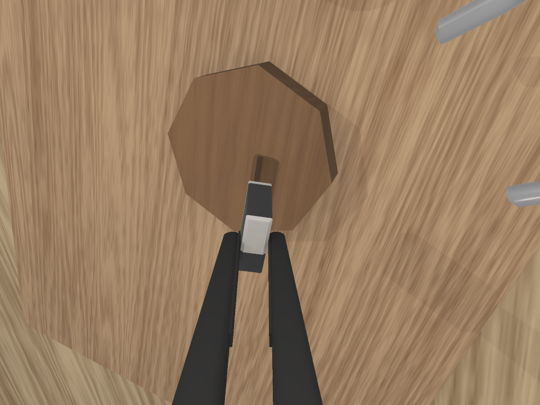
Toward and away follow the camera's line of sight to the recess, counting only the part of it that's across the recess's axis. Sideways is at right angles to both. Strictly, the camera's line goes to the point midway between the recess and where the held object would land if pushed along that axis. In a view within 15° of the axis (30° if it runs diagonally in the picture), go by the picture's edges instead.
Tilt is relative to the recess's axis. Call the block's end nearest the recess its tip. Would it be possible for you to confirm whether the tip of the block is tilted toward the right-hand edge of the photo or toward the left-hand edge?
It is tilted toward the left-hand edge.
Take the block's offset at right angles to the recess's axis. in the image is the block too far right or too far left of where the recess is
too far right
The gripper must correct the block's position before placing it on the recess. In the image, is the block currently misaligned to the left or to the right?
To the right
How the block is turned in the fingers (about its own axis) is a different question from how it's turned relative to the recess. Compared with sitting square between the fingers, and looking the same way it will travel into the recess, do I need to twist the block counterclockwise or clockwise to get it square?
counterclockwise
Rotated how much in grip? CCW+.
-9.2°
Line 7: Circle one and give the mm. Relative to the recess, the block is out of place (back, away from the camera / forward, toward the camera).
Forward, toward the camera, 8.9 mm
